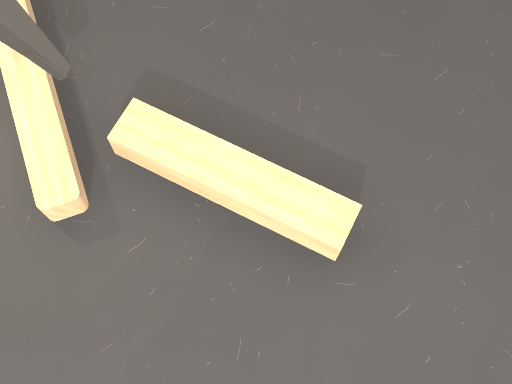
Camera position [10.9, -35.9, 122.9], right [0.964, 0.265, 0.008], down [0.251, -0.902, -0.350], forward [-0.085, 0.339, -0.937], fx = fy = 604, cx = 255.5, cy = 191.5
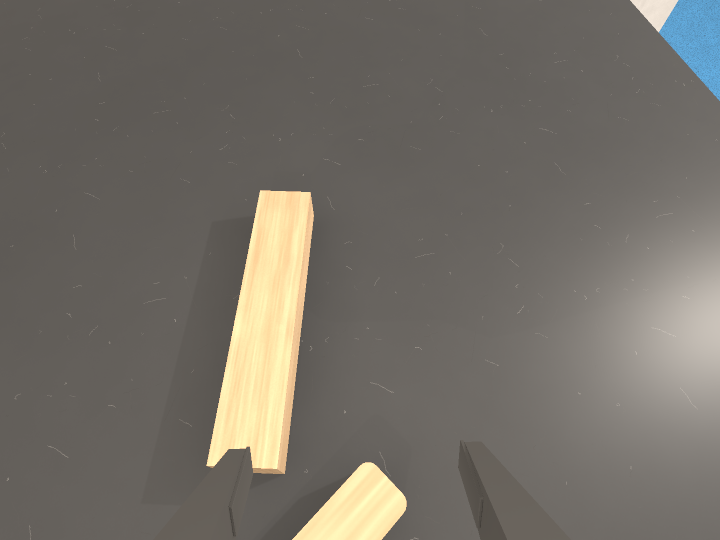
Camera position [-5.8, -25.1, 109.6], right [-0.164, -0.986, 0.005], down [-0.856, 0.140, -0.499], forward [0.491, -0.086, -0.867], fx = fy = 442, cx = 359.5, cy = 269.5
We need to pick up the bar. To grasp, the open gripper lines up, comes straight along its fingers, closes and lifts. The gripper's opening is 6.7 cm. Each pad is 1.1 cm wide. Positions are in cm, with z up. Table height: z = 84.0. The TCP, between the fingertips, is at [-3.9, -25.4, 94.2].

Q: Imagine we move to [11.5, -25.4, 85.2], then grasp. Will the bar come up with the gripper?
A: No.
